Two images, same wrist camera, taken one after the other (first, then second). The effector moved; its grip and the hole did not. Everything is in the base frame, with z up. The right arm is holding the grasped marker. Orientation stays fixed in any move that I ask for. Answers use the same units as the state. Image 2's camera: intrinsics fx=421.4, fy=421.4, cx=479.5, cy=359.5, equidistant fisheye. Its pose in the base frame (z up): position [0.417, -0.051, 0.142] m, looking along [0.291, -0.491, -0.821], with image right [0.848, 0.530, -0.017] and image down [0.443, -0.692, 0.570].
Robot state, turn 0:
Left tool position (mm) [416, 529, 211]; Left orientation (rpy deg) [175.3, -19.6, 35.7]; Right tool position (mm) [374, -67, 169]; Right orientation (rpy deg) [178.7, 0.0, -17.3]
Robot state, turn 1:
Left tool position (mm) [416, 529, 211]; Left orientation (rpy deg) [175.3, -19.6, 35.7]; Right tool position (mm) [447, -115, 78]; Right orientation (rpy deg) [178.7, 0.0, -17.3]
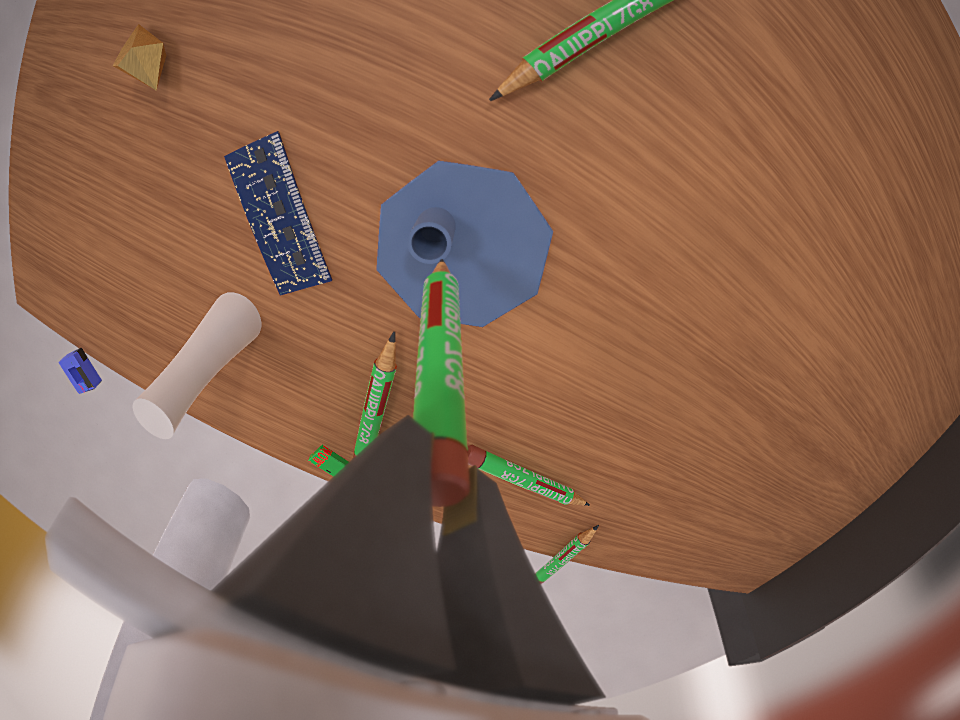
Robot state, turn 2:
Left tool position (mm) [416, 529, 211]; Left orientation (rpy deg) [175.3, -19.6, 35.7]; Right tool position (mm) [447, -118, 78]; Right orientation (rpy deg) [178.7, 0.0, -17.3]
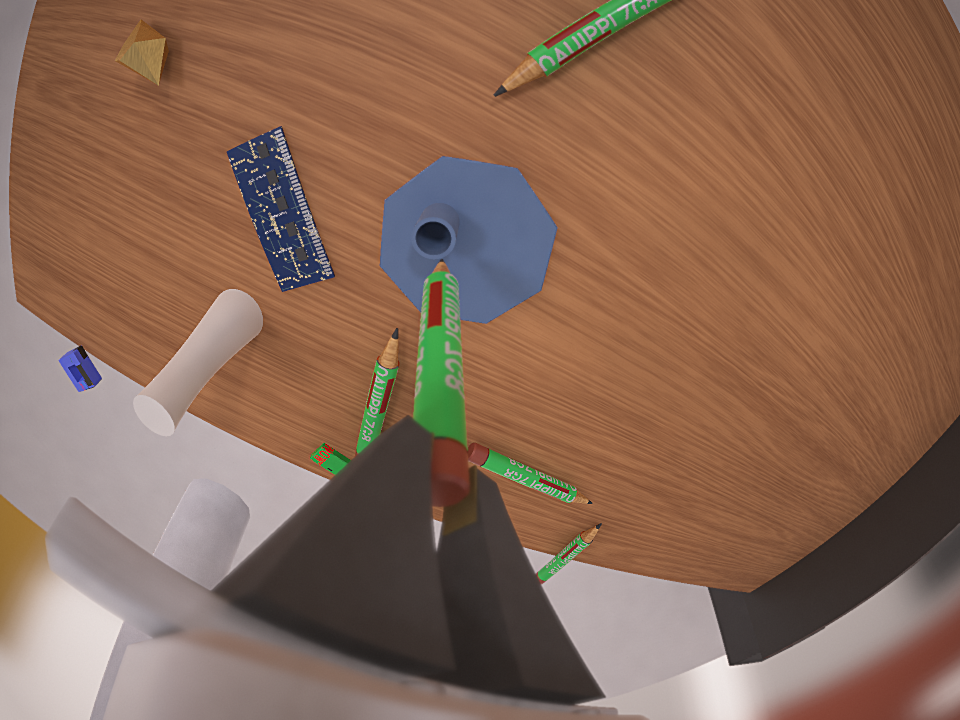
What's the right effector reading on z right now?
78 mm

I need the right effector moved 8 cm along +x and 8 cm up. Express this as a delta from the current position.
[80, 0, 80]
